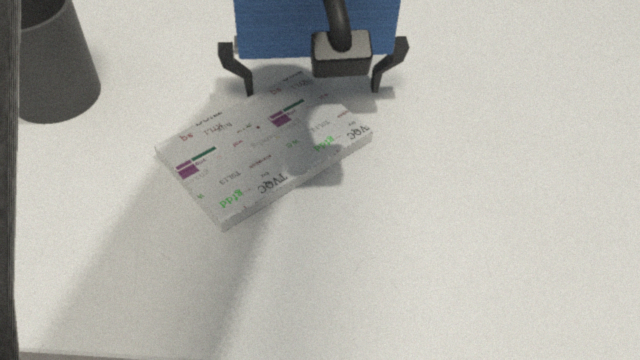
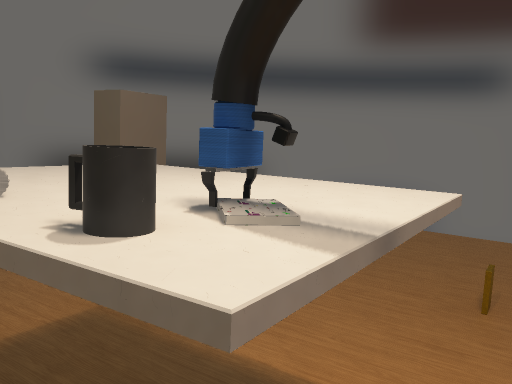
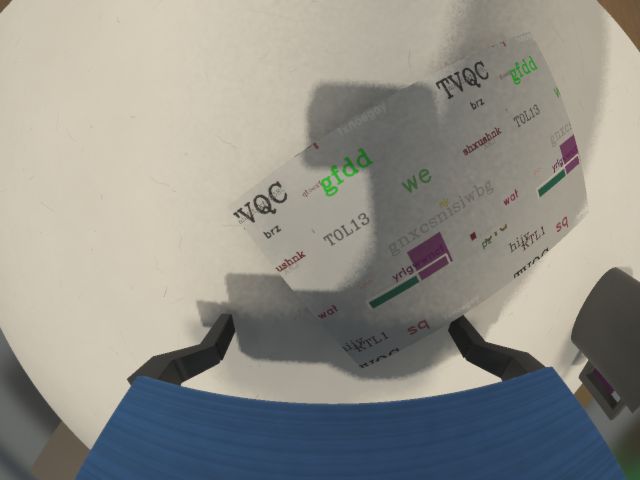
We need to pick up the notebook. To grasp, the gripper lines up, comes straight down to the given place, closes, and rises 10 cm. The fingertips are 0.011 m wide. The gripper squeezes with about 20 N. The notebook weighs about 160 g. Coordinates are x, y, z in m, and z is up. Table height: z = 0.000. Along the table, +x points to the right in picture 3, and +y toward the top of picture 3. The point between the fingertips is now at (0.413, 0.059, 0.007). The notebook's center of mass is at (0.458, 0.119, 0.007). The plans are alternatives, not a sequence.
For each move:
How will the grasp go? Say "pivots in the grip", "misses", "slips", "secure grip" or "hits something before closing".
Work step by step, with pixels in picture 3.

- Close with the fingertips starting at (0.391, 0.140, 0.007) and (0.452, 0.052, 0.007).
Open fingertips: (291, 142) and (421, 334)
Their height above the table: 0.007 m
Way in: clear.
The fingers overlap it by 0.006 m from their tips.
Width at the pads: 0.097 m
Once gripped, the pads press on it head-on.
Weight: about 160 g
Center of mass: (459, 201), 0.044 m horizontally from the middle of where it's gripped
The pads can hold that.
Answer: secure grip

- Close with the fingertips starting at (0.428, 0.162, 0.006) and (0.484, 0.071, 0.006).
Open fingertips: (392, 85) and (483, 298)
Their height above the table: 0.006 m
Way in: clear.
The fingers overlap it by 0.007 m from their tips.
Width at the pads: 0.097 m
Once gripped, the pads press on it head-on.
Weight: about 160 g
Center of mass: (459, 201), 0.003 m horizontally from the middle of where it's gripped
The pads can hold that.
Answer: secure grip

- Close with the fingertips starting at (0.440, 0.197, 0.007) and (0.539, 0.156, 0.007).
Open fingertips: (420, 12) and (581, 146)
Their height above the table: 0.007 m
Way in: clear.
The fingers overlap it by 0.006 m from their tips.
They meet a corner or a slope.
That's too steep for friction to hold.
Answer: slips

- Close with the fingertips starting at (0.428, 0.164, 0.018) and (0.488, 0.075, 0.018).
Open fingertips: (403, 74) and (503, 304)
Their height above the table: 0.018 m
Way in: clear.
Between the pads: nothing. They close 0.005 m short of it.
Answer: misses

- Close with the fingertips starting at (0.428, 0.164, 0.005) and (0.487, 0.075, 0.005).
Open fingertips: (392, 83) and (489, 290)
Their height above the table: 0.005 m
Way in: clear.
The fingers overlap it by 0.008 m from their tips.
Width at the pads: 0.097 m
Once gripped, the pads press on it head-on.
Weight: about 160 g
Center of mass: (459, 201), 0.001 m horizontally from the middle of where it's gripped
The pads can hold that.
Answer: secure grip

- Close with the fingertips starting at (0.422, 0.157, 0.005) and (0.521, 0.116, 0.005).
Open fingertips: (377, 99) and (551, 215)
Their height above the table: 0.005 m
Way in: a finger hits the notebook at (565, 211).
Answer: hits something before closing
